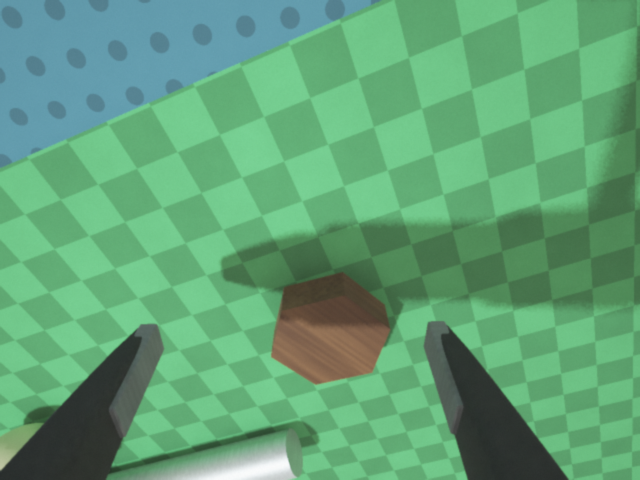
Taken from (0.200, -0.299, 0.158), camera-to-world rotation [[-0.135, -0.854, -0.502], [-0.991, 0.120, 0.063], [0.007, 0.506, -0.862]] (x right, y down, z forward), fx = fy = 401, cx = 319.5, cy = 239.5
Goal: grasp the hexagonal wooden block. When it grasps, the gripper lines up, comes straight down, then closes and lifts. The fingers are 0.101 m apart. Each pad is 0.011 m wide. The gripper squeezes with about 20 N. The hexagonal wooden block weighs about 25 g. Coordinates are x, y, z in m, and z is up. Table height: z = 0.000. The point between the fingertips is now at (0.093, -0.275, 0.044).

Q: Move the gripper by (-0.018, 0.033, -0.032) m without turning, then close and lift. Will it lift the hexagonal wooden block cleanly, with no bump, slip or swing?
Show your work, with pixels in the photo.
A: Open fingertips: (129, 324) and (340, 322)
Their height above the table: 0.012 m
Way in: a finger hits the hexagonal wooden block at (354, 320).
Answer: No.

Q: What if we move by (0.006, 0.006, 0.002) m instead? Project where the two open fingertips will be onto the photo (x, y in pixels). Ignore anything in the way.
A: (137, 330) and (409, 328)

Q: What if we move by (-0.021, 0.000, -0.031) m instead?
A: (197, 323) and (410, 321)

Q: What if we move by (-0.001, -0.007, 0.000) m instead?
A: (179, 337) and (442, 335)
